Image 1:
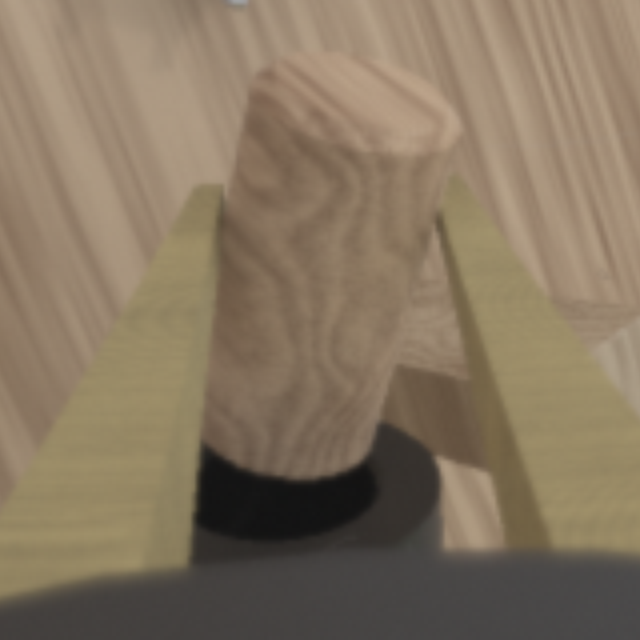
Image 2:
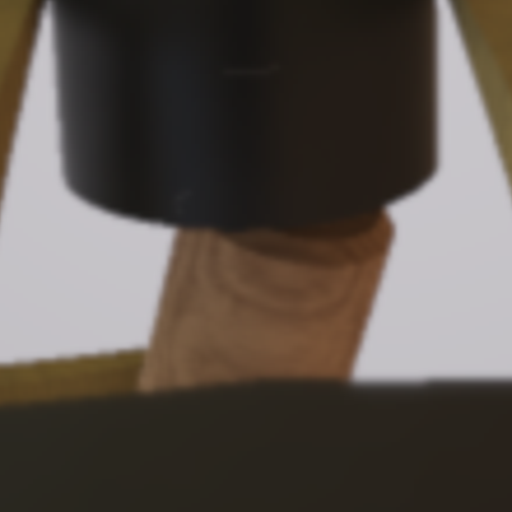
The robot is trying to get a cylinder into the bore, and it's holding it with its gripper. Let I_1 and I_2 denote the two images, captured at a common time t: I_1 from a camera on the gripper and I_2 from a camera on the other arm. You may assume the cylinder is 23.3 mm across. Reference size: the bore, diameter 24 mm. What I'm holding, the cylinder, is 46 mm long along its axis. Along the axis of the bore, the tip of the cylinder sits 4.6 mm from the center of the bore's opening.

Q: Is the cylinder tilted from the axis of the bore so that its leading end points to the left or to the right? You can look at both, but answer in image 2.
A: Right
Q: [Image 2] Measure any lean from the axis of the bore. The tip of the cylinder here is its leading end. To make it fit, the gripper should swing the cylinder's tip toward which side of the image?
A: Left
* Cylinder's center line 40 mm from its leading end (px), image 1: (348, 140)
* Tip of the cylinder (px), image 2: (295, 192)
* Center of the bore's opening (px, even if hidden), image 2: (250, 162)
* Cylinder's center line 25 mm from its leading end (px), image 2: (246, 375)
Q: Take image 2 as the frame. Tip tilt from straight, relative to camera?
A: 9° toward the camera.
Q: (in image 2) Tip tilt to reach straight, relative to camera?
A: 9° away from the camera.
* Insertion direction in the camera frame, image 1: [0.03, 0.97, 0.24]
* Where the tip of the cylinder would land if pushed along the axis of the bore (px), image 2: (293, 152)
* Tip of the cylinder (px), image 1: (276, 428)
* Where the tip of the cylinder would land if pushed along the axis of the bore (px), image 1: (279, 460)
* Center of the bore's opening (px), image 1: (277, 483)
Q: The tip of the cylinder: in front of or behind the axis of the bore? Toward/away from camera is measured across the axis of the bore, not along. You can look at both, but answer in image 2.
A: Behind
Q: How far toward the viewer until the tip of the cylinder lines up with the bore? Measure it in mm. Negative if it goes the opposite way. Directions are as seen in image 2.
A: 2.8
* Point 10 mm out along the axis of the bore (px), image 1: (271, 411)
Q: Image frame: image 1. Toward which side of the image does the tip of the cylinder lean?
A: Left
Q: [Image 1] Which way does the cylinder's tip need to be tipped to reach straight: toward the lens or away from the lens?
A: Toward the lens, by 9°.
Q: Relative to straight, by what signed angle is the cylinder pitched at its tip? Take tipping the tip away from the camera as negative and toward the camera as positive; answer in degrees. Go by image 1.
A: -9°
